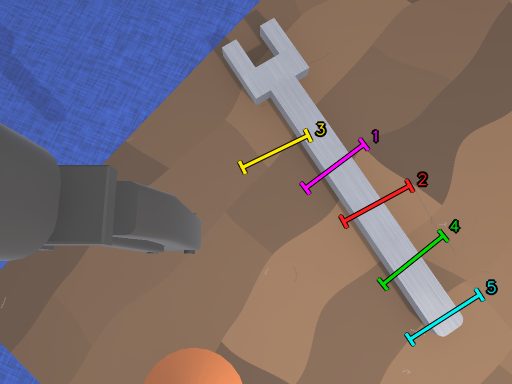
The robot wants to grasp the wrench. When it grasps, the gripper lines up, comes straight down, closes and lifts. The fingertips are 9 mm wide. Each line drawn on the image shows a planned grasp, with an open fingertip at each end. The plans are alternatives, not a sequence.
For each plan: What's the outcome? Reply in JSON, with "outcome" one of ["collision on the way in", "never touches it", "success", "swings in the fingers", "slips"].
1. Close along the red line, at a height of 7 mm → {"outcome": "swings in the fingers"}
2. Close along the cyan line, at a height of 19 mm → {"outcome": "never touches it"}
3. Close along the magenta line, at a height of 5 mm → {"outcome": "success"}
